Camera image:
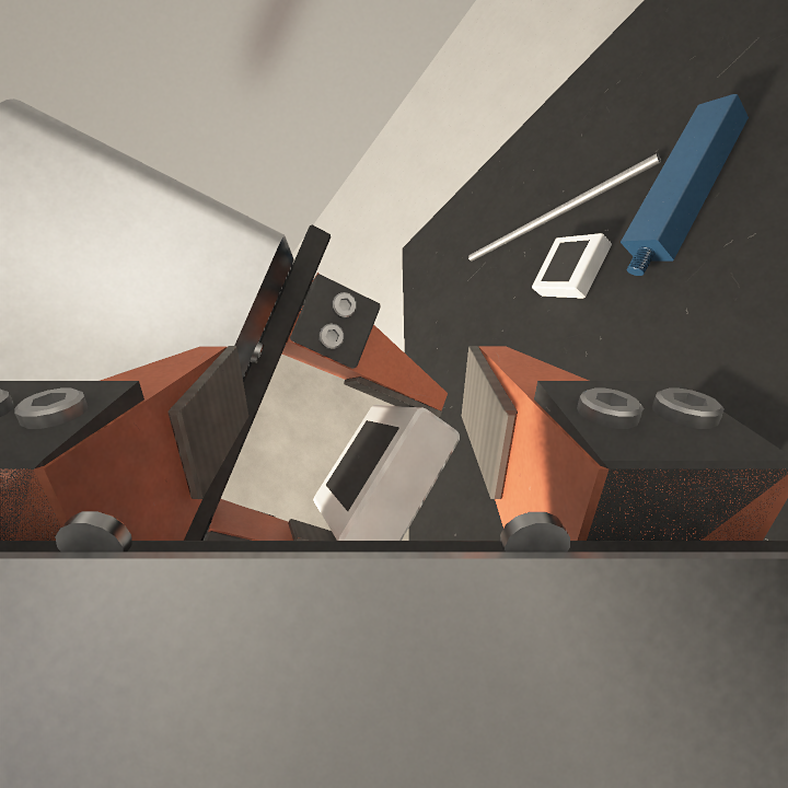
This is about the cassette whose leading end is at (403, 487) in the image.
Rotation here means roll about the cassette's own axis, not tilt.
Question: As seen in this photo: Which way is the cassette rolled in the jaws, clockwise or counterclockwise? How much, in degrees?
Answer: Clockwise, 12°

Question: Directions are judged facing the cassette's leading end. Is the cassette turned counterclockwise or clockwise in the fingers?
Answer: Clockwise

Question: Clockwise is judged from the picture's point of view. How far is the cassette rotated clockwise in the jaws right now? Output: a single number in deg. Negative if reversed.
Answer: 12

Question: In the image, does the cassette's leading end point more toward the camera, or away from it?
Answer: Toward

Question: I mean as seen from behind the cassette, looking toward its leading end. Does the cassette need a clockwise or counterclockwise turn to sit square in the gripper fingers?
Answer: Clockwise
